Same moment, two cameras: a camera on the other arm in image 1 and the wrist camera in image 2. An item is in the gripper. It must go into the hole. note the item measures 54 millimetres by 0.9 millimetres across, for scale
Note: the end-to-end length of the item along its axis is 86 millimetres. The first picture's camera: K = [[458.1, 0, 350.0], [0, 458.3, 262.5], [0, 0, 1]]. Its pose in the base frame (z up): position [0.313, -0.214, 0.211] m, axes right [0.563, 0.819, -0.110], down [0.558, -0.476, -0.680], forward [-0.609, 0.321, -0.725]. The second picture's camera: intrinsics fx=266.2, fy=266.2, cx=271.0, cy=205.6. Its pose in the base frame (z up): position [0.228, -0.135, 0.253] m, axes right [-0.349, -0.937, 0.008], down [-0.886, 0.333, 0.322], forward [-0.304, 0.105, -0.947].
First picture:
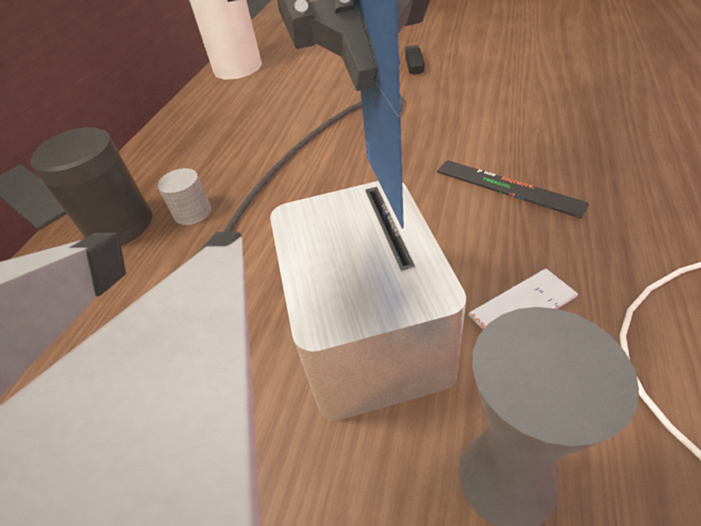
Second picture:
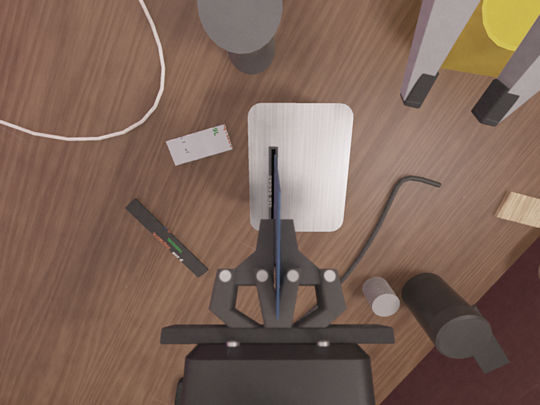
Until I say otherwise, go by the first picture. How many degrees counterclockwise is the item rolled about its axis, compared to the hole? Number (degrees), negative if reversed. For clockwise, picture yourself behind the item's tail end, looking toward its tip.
0
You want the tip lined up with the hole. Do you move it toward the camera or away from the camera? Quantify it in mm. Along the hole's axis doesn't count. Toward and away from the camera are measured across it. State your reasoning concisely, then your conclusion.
The first picture: tip at (383, 190), hole at (387, 223)
The second picture: tip at (274, 195), hole at (273, 187)
Let g be the gap along the axis, d the offset away from the first picture's camera, and s the offset to the right in the first picture
s ≈ -0.8 mm
In the first picture it looks 15.1 mm out along the axis: 0.74 g + 0.67 d = 15.1
In the second picture it looks 5.3 mm out along the axis: 0.26 g + 0.92 d - 0.29 s = 5.3
Solving: g = 20.7 mm, d = -0.3 mm
So: Away, 0.3 mm
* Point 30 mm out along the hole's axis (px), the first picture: (384, 172)
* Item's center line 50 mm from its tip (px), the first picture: (376, 81)
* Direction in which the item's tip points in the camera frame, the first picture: [0.11, 0.68, 0.72]
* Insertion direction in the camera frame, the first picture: [0.11, 0.68, 0.72]
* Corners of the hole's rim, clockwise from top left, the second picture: (271, 149), (275, 149), (274, 223), (271, 223)
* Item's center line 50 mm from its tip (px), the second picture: (276, 225)
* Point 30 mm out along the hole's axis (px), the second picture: (273, 200)
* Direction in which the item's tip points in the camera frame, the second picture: [0.00, -0.32, 0.95]
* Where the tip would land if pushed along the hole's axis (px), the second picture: (274, 187)
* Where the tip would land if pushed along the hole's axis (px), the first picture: (386, 224)
